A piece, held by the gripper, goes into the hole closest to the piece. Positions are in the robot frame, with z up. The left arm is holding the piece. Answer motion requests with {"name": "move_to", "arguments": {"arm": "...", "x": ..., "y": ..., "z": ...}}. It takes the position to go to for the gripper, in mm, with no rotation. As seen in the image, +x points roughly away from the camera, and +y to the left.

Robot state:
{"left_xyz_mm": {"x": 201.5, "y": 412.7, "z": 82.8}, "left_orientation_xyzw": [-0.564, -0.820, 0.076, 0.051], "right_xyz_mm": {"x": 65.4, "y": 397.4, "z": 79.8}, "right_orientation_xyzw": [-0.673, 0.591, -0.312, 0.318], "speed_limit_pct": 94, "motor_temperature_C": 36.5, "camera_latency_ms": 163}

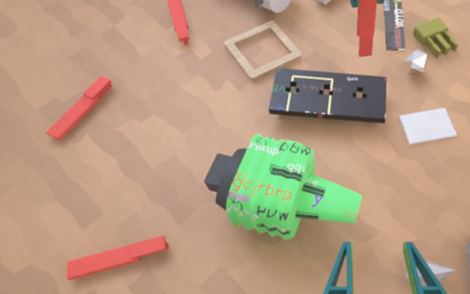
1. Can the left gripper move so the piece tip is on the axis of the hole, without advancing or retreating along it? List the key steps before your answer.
Now at {"x": 201.5, "y": 412.7, "z": 82.8}
Move by {"x": -8.1, "y": -0.2, "z": 0.0}
x: 201.5 - 8.1 = 193.4
y: 412.7 - 0.2 = 412.5
z: 82.8 + 0.0 = 82.8
Answer: {"name": "move_to", "arguments": {"arm": "left", "x": 193.4, "y": 412.5, "z": 82.8}}

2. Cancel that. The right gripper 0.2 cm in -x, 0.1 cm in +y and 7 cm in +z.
{"name": "move_to", "arguments": {"arm": "right", "x": 63.4, "y": 398.4, "z": 149.8}}
